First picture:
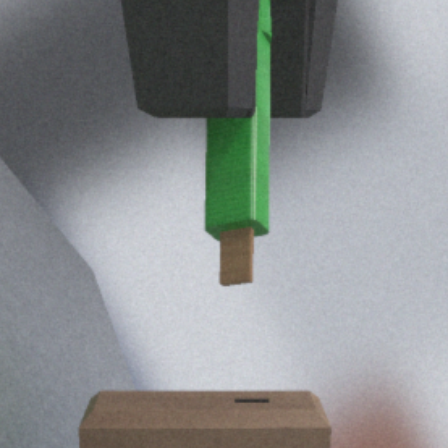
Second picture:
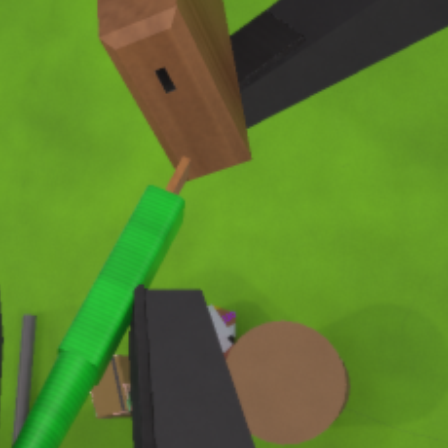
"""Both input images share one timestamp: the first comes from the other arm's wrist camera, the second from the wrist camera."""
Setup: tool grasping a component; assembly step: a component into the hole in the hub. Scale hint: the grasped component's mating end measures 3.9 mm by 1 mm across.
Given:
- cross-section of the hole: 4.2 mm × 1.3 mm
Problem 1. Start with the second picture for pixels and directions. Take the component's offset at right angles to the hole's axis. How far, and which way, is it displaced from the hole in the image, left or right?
1 mm right
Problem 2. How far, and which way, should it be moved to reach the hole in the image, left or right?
1 mm left
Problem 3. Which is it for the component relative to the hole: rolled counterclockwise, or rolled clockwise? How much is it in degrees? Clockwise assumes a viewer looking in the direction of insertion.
27 degrees clockwise
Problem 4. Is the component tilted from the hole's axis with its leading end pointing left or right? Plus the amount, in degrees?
29 degrees right
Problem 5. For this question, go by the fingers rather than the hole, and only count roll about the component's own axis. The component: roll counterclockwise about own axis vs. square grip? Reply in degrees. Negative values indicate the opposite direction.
3
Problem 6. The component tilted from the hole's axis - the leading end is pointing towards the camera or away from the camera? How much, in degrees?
8 degrees towards
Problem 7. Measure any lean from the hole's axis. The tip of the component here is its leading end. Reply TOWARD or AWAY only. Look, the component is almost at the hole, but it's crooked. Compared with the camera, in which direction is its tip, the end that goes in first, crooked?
TOWARD
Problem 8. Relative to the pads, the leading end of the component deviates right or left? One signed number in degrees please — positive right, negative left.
27
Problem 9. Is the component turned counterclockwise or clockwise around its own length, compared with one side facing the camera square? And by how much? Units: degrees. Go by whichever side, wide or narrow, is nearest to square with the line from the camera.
12 degrees counterclockwise
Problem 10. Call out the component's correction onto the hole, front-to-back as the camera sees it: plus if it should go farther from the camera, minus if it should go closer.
-2 mm
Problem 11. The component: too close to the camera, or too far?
Too far
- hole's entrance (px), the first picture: (251, 400)
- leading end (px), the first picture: (236, 283)
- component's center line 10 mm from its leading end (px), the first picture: (237, 202)
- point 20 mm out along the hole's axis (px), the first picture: (255, 236)
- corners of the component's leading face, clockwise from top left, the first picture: (219, 284), (249, 279), (253, 282), (223, 286)
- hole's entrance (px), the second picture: (165, 80)
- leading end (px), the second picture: (186, 165)
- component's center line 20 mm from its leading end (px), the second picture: (116, 294)
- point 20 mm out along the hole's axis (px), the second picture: (176, 186)
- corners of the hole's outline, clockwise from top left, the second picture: (155, 71), (164, 67), (175, 89), (166, 92)
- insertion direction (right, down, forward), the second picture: [0.02, -0.75, 0.66]
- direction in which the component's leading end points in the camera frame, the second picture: [0.47, -0.79, 0.40]
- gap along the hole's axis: 15 mm
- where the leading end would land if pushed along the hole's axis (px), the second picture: (177, 89)
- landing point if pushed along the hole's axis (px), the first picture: (234, 402)
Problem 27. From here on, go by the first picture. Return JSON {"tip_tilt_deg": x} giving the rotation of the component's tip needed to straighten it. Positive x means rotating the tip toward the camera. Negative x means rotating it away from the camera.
{"tip_tilt_deg": -30}
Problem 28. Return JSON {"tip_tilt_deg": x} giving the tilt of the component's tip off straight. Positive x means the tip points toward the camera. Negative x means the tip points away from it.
{"tip_tilt_deg": 30}
